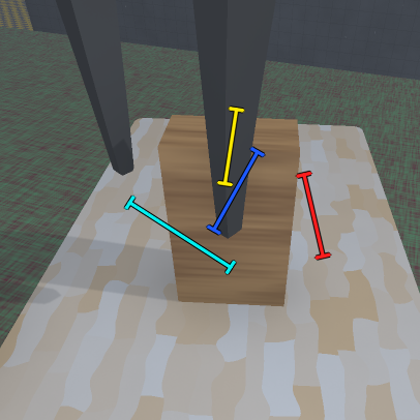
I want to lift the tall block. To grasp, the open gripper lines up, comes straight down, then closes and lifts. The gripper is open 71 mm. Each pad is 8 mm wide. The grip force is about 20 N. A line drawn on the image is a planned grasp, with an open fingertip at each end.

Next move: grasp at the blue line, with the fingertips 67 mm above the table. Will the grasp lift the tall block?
Yes
